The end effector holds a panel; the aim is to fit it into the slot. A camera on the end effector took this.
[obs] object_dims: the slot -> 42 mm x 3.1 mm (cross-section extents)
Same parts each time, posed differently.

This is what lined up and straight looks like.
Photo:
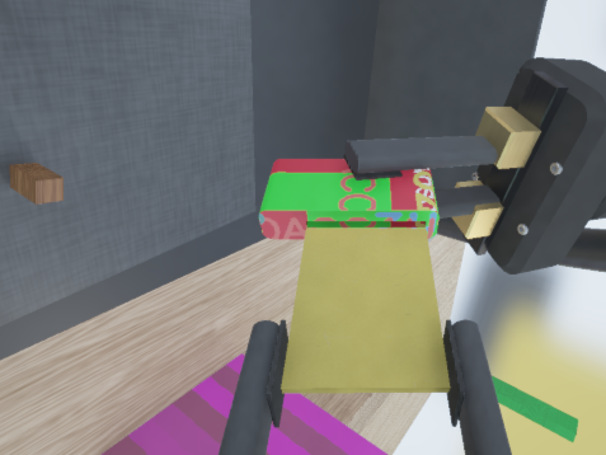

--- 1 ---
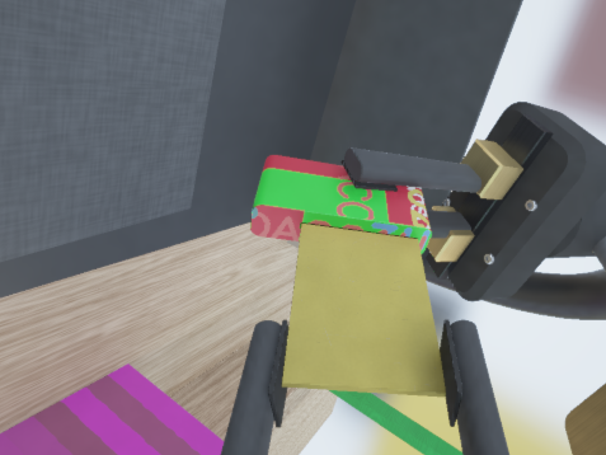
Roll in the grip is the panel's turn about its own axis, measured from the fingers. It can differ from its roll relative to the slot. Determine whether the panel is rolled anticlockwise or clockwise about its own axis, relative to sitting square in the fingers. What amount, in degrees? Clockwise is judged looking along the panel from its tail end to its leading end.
clockwise, 13 degrees
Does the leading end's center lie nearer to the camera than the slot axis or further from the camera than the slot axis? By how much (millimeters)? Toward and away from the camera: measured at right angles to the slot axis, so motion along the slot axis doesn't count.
nearer, 0.1 mm
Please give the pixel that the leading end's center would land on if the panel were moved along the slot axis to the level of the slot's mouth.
(360, 233)
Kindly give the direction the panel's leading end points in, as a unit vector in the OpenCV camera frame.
[-0.05, -0.59, 0.80]
